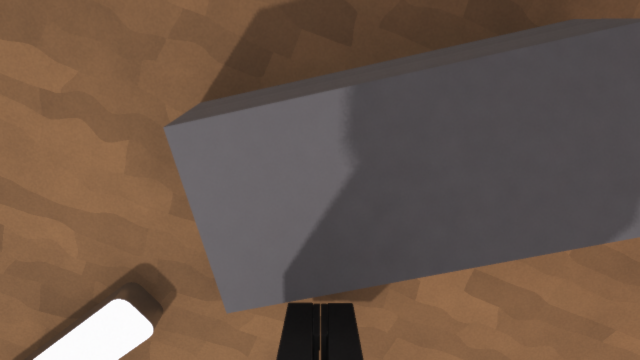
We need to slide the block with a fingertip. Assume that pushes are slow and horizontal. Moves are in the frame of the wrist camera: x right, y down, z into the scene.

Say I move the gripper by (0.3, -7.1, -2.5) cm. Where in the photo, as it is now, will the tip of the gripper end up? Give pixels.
(330, 95)

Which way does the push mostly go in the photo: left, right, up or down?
up

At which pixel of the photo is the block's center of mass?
(404, 162)

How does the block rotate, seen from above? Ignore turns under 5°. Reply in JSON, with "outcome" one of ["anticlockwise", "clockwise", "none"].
{"outcome": "clockwise"}

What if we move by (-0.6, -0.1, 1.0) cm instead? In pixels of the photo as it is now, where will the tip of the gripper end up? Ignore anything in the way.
(304, 312)

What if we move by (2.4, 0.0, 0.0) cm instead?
(392, 326)
